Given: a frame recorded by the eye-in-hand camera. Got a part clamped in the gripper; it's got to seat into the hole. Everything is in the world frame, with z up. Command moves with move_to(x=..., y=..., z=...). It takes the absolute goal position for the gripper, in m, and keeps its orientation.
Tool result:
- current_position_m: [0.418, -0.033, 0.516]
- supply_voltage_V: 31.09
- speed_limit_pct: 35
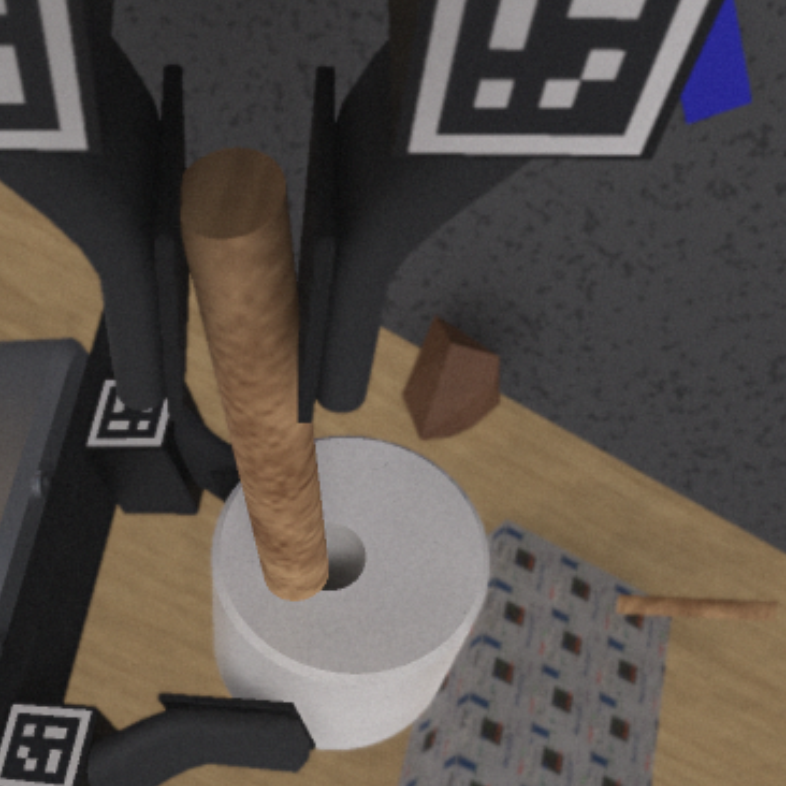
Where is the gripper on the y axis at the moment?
-0.033
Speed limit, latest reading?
35%
